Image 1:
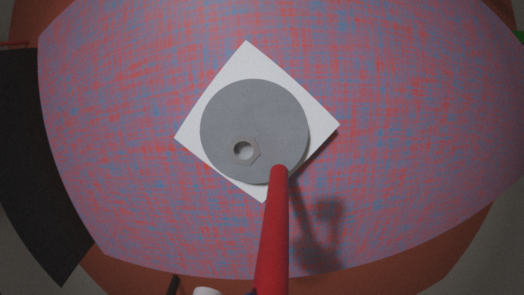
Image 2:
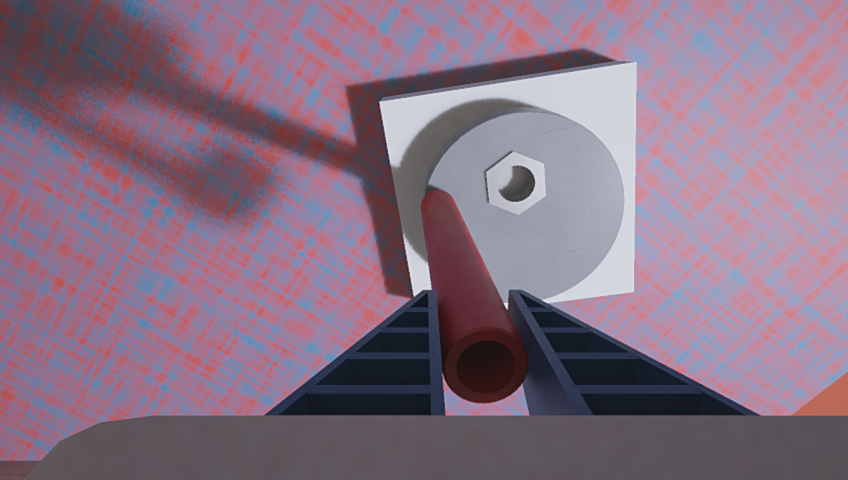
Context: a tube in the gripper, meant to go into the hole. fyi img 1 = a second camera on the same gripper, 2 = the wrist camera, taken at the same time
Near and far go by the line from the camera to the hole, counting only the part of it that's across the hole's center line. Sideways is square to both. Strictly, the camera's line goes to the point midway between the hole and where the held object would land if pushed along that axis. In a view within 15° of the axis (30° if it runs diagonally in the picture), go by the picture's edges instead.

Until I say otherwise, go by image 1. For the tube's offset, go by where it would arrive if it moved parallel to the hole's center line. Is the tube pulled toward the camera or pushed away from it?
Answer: pushed
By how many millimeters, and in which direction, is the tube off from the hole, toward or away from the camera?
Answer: 18.3 mm away from the camera
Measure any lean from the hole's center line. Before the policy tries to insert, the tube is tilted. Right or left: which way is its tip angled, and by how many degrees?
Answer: Right, 5 degrees
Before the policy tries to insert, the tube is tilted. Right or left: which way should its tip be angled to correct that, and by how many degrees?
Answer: Left, 5 degrees
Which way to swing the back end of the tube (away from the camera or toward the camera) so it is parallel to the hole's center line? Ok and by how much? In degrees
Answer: Toward, 2 degrees
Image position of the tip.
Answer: (279, 172)
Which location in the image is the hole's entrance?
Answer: (243, 150)
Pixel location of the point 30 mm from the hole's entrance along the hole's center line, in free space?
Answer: (238, 166)
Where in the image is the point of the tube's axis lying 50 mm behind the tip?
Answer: (276, 209)
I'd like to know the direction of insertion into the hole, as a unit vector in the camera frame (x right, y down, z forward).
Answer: [0.00, -0.34, 0.94]
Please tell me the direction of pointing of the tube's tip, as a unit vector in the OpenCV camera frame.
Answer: [0.10, -0.37, 0.92]
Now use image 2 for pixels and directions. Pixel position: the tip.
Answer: (438, 207)
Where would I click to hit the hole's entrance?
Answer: (516, 183)
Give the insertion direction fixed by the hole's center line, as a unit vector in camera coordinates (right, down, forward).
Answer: [0.00, -0.37, 0.93]
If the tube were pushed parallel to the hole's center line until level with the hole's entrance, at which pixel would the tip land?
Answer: (437, 205)
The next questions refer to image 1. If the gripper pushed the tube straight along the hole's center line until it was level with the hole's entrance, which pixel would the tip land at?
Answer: (278, 171)
